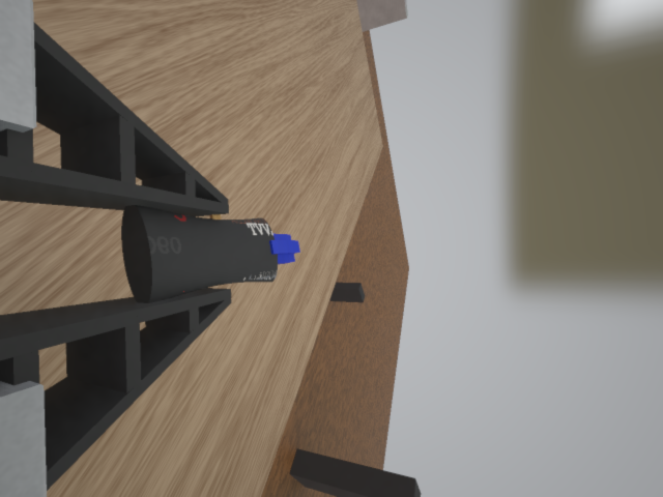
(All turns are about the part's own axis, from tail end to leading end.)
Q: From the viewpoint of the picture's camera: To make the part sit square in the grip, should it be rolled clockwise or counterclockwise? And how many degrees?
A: 10° clockwise
